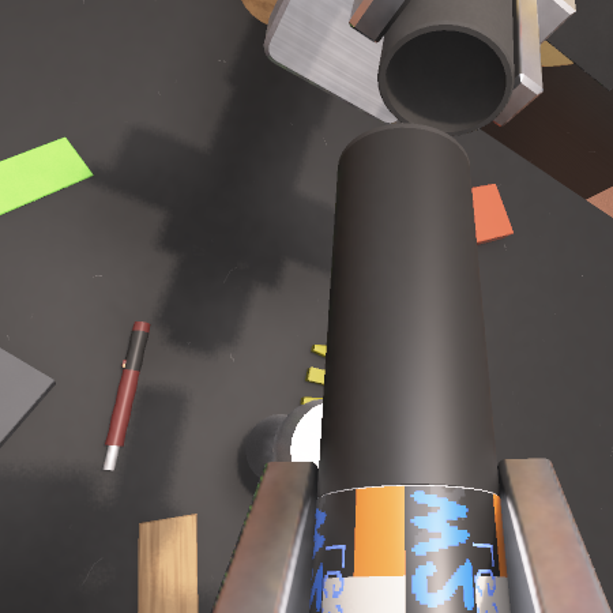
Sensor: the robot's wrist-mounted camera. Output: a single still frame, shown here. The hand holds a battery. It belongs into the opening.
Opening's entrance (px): (444, 85)
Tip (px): (403, 170)
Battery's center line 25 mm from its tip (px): (405, 309)
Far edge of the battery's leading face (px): (401, 210)
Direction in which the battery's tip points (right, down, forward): [-0.01, -0.87, 0.49]
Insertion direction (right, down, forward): [0.09, -0.85, 0.53]
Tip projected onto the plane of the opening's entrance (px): (413, 87)
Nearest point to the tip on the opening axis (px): (438, 169)
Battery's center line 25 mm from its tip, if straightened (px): (387, 305)

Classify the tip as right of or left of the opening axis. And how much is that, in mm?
6 mm left

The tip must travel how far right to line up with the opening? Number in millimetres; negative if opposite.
6

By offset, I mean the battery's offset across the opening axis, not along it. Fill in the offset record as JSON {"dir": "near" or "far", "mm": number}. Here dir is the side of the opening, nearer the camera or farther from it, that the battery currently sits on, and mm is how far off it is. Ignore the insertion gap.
{"dir": "far", "mm": 1}

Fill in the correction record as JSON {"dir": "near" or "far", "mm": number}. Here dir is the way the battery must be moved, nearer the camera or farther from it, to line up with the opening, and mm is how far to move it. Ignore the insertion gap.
{"dir": "near", "mm": 1}

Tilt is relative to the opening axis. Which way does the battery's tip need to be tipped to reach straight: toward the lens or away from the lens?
Away from the lens, by 2°.

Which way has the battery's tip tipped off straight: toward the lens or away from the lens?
Toward the lens, by 2°.

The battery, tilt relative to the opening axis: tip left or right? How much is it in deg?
6 deg left

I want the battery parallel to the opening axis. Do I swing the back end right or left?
Left
